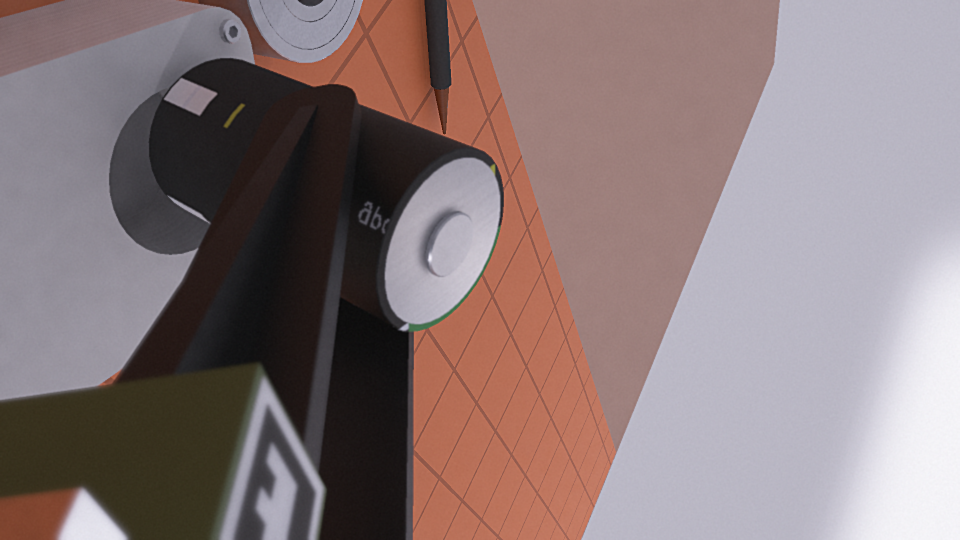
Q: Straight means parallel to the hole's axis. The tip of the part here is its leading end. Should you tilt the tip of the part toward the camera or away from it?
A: toward

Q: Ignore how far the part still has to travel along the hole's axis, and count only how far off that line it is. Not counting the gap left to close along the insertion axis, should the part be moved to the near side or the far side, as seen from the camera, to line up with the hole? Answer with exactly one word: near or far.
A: near

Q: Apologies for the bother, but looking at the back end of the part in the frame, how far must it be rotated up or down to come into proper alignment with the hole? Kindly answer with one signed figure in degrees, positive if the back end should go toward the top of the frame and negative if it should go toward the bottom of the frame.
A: +7°

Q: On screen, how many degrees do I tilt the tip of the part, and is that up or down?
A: 7°, down

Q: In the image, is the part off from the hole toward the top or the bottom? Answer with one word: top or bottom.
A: top
